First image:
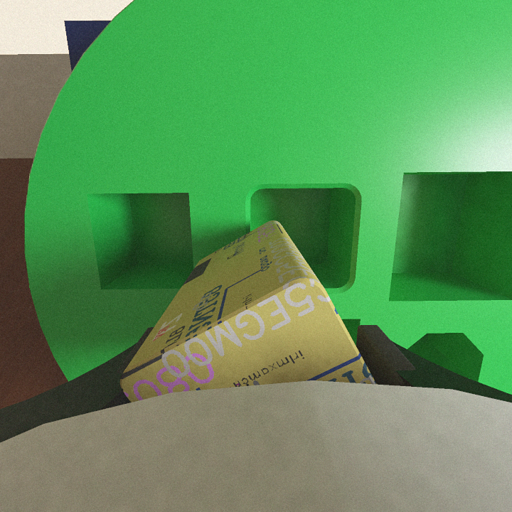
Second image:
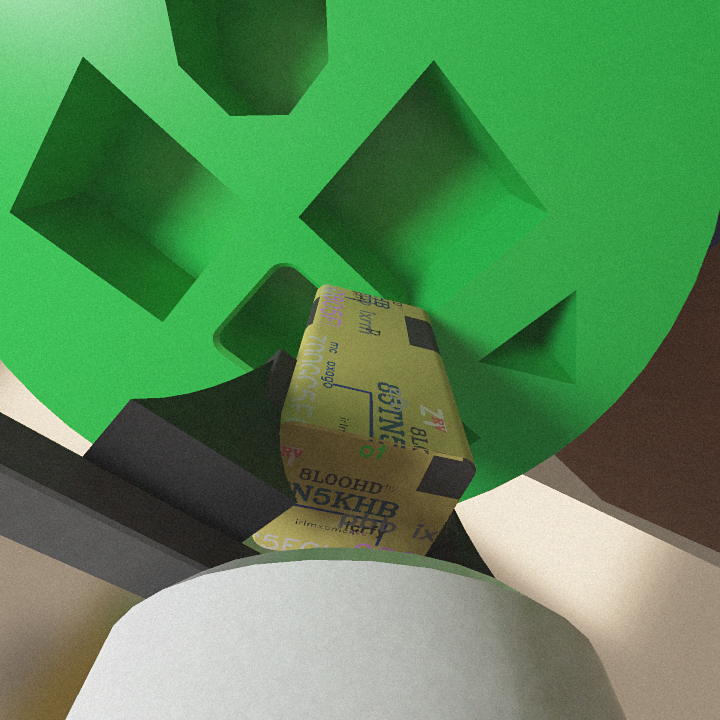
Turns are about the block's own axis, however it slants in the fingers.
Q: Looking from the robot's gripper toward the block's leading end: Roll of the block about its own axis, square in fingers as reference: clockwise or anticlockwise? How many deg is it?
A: Anticlockwise, 29 degrees
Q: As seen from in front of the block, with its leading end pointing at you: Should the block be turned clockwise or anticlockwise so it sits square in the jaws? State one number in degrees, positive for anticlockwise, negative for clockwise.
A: 29
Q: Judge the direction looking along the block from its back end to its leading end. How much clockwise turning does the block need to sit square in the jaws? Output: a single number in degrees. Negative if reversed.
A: 29
